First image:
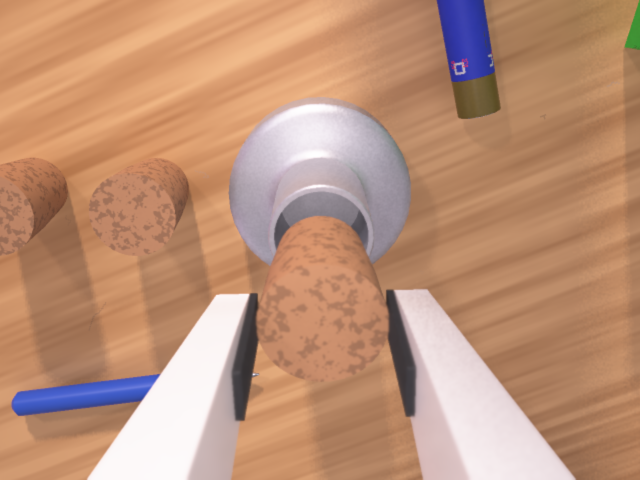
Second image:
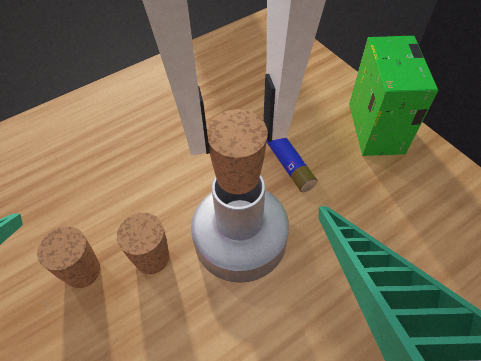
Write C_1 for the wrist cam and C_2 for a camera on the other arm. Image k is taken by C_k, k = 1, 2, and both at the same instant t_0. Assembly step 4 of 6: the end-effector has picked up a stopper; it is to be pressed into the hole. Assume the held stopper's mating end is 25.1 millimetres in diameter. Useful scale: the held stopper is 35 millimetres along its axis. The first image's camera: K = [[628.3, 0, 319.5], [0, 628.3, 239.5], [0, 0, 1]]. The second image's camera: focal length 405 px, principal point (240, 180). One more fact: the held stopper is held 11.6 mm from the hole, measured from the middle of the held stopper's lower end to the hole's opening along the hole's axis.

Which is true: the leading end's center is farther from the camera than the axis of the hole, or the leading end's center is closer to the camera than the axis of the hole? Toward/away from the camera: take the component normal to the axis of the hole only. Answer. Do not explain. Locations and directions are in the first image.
Farther
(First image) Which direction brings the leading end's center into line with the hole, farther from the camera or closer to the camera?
Closer
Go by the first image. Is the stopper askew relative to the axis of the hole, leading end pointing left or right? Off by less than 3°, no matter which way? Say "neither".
neither
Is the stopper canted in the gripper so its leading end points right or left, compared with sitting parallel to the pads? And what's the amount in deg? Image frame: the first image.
0°
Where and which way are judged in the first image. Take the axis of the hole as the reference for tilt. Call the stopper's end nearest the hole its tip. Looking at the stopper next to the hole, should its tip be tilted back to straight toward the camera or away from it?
Its tip should be tilted back away from the camera.
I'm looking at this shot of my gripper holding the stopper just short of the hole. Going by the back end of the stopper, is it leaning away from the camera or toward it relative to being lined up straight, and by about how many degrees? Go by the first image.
Away from the camera, 3°
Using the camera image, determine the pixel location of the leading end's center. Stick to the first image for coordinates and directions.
(320, 256)
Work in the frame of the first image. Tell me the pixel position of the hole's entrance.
(321, 237)
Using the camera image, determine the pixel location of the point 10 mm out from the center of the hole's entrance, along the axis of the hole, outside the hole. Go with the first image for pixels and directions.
(321, 250)
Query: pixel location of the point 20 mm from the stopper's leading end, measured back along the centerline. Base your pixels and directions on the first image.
(321, 292)
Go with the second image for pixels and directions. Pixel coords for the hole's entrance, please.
(238, 186)
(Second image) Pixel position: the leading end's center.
(237, 175)
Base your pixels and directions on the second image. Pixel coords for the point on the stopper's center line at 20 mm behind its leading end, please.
(237, 152)
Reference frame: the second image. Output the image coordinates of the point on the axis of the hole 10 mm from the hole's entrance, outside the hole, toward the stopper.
(238, 175)
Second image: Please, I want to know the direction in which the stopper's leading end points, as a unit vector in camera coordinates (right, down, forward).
[0.01, 0.53, 0.85]
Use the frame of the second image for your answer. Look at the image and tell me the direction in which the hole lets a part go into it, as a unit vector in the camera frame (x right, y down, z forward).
[0.02, 0.57, 0.82]
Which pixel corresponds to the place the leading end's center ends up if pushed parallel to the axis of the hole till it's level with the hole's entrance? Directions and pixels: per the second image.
(238, 188)
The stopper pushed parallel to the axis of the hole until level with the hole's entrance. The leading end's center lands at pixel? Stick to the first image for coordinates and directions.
(320, 241)
